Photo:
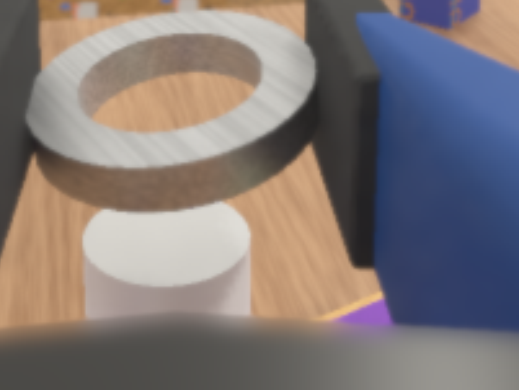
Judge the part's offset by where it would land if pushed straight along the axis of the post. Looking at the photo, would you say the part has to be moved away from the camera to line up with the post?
Yes
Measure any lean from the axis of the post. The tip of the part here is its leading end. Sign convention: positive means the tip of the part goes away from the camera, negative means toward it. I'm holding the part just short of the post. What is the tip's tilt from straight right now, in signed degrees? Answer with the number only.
6
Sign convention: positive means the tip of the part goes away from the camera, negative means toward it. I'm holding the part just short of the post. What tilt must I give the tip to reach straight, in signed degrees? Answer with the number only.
-6
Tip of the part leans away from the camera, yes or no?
Yes
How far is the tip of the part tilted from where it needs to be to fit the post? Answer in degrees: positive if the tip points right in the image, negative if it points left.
+7°
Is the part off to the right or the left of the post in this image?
The right
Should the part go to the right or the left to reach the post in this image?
The left
